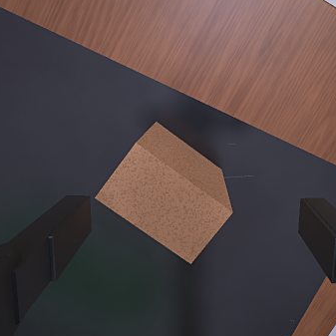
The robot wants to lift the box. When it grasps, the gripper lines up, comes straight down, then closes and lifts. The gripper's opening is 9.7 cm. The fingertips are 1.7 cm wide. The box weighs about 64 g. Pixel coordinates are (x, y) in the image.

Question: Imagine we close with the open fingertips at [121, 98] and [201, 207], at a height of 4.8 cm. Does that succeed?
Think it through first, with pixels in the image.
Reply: Way in: a finger hits the box at [193, 240].
Answer: No.
